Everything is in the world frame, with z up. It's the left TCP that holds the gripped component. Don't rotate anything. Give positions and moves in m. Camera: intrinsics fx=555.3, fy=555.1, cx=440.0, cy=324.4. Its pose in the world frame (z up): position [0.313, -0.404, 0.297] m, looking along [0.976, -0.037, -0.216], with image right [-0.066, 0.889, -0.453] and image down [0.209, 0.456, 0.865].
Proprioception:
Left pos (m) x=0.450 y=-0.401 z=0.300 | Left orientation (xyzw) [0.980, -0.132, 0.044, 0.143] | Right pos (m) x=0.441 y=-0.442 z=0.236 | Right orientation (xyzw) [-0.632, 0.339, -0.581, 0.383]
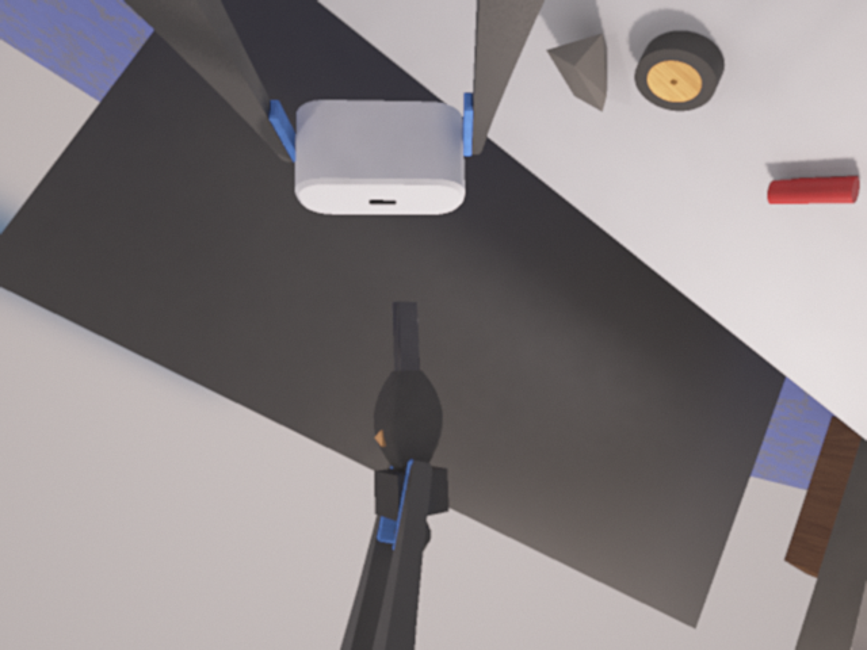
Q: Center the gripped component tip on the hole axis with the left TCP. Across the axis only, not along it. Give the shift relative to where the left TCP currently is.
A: x=-0.004 y=-0.005 z=0.003
